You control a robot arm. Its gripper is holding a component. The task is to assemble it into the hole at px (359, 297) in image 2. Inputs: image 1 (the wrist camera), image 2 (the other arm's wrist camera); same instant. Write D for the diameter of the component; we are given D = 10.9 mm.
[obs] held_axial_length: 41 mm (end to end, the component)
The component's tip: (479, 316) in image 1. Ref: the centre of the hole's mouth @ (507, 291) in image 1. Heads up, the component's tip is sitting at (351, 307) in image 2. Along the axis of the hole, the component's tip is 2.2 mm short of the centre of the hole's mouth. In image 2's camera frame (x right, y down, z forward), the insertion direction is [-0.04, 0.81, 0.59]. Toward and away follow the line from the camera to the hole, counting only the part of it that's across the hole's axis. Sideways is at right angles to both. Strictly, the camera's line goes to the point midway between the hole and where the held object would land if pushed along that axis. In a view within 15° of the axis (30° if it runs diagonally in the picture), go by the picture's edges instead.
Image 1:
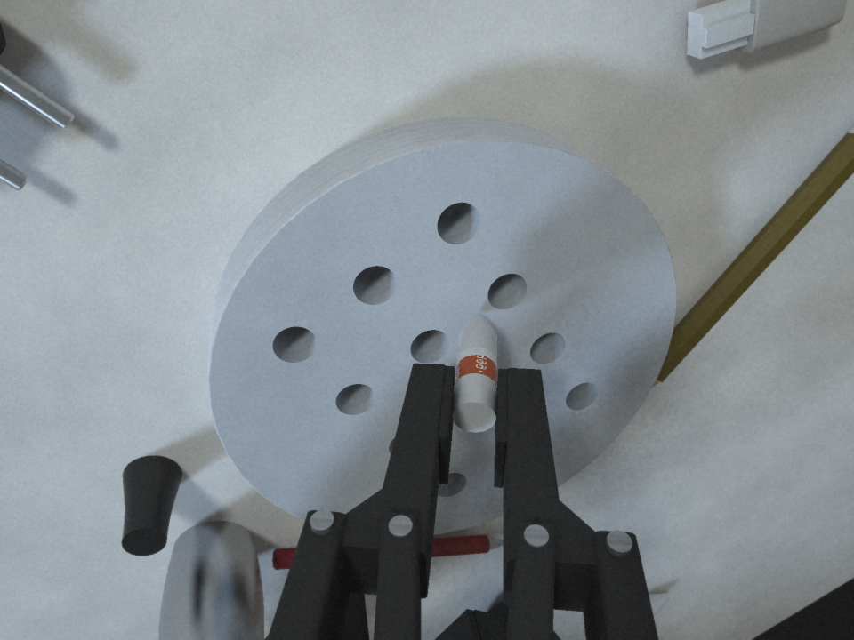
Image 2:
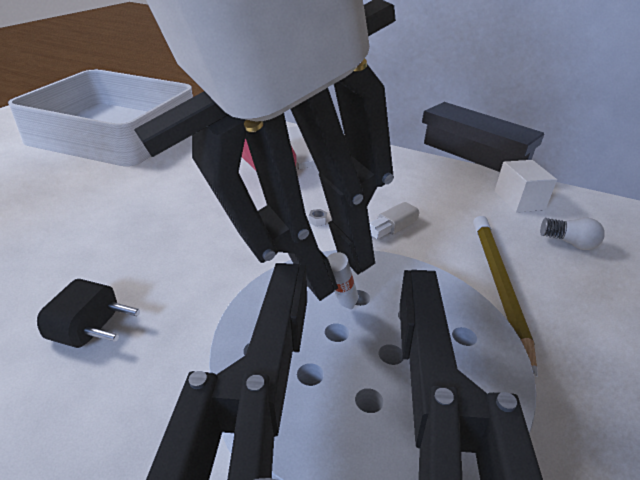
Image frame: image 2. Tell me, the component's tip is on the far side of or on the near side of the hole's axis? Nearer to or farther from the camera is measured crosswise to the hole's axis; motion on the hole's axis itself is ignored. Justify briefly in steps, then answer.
Image 2: tip at (351, 307), hole at (359, 297)
Image 1: tip at (479, 316), hole at (507, 291)
Let g be the gap along the axis, d the offset away from image 2's camera, and s the offset to the right in image 2
s ≈ -3.6 mm
In image 2 it looks -5.5 mm out along the axis: 0.73 g + 0.68 d + 0.01 s = -5.5
In image 1 it looks -11.1 mm across the axis (right is positive): 0.95 d + 0.31 s = -11.1
Solving: g = 2.3 mm, d = -10.5 mm
Answer: near side
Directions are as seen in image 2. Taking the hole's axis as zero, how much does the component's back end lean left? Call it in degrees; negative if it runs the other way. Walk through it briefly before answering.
Tip at (351, 307)
30 mm back along its center line: (340, 275)
If it were straight, that would be at (356, 263)
The difference has a component of 13.7 px left
At about 2.07 px/mm, that's 13.7 / 2.07 = 6.6 mm
Its back end leans asin(6.6 / 30) = 13° that way, so its tip points right
Answer: 13
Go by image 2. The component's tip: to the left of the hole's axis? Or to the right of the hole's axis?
left
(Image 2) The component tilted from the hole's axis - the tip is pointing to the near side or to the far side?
far side
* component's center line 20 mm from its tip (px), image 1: (477, 361)
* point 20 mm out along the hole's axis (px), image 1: (533, 327)
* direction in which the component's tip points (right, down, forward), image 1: [0.09, -0.63, 0.77]
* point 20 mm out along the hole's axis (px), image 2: (362, 269)
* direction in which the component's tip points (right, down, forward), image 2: [0.22, 0.62, 0.76]
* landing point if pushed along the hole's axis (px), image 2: (350, 310)
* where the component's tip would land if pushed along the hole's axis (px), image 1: (476, 312)
